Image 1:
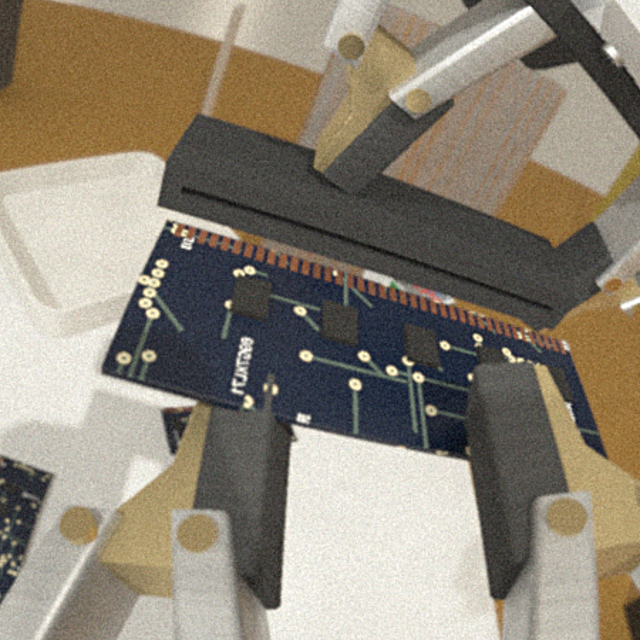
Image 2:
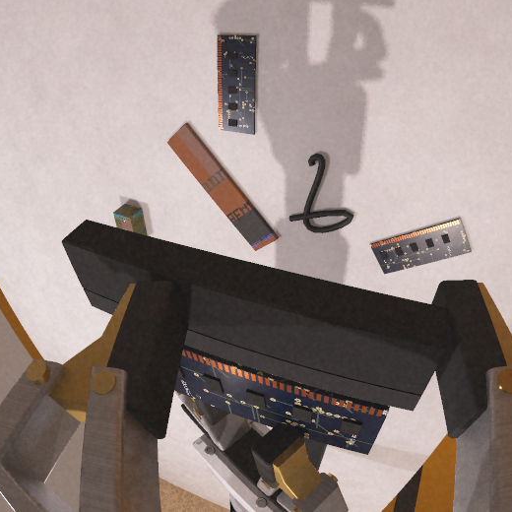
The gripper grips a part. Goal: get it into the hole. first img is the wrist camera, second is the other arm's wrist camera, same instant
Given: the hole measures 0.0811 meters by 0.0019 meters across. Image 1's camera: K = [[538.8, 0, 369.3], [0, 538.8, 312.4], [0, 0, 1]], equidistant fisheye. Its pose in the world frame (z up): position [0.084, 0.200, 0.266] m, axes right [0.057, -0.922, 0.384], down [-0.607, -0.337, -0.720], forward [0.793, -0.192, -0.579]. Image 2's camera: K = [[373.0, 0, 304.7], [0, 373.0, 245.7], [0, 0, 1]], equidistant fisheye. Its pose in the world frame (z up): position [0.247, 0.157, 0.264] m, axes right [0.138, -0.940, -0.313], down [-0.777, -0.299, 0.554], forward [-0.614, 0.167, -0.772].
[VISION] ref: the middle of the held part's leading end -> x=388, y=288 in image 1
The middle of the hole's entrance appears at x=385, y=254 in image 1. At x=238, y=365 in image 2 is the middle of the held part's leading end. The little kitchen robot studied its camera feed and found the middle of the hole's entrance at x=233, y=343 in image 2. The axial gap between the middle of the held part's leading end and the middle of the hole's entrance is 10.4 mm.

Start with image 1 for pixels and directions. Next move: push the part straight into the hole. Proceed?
Yes. It's lined up and straight, so guide it straight in.
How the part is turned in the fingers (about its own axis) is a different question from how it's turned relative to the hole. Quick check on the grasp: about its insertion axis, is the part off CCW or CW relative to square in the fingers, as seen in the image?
CW
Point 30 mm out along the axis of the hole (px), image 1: x=395, y=370
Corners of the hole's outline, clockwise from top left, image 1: x=190, y=188, x=548, y=306, x=544, y=312, x=188, y=196
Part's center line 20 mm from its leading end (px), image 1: x=395, y=373
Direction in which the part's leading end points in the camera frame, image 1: [-0.03, -0.67, 0.74]
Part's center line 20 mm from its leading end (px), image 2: x=246, y=400
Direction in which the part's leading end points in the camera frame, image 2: [0.02, -0.78, -0.63]
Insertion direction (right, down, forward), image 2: [0.02, -0.78, -0.63]
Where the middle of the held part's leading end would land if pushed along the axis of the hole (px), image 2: x=234, y=342
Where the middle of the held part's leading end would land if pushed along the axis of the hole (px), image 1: x=385, y=254
